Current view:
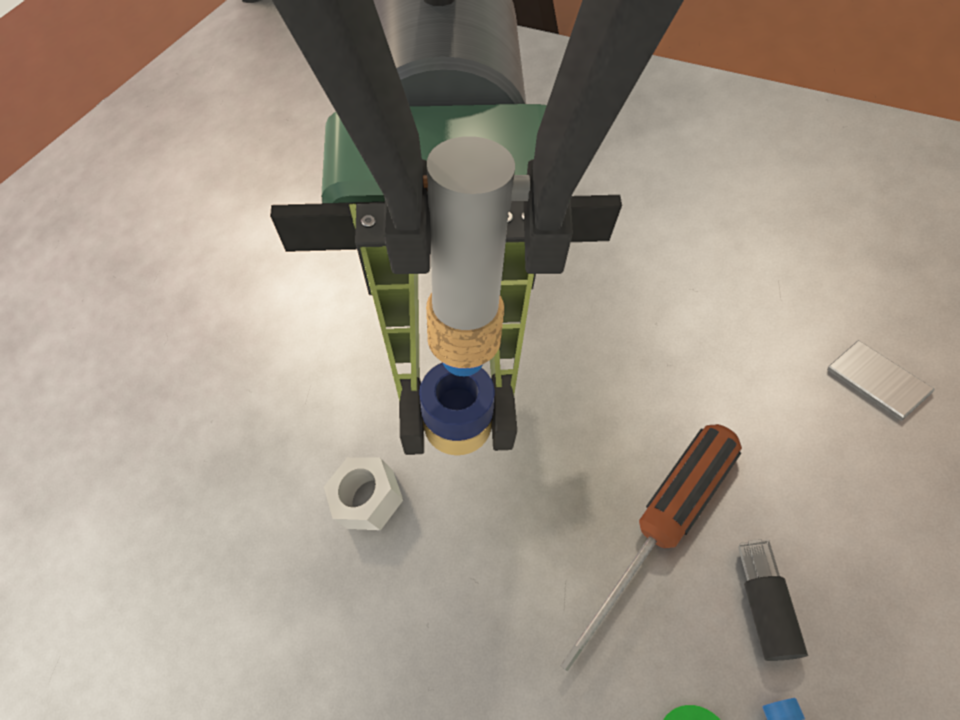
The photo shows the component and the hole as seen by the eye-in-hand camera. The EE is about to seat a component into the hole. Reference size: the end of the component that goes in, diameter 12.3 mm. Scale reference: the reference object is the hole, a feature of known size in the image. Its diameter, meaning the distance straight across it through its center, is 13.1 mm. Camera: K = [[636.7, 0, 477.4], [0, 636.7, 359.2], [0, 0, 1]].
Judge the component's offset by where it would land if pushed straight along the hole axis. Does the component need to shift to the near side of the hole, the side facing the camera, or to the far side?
near
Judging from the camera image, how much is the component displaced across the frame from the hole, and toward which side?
2 mm toward the right
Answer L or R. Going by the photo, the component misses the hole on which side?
R
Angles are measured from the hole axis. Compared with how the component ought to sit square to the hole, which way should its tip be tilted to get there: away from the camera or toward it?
Away from the camera
